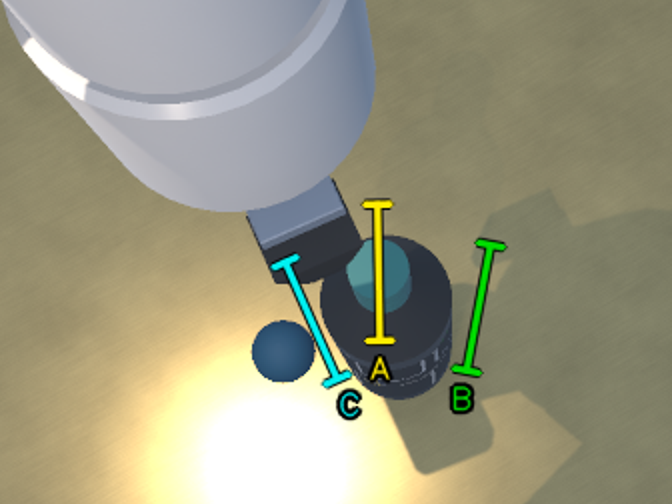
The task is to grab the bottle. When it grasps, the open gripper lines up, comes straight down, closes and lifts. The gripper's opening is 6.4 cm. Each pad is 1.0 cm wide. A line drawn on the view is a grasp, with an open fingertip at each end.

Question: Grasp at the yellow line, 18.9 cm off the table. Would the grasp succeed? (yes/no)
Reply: yes
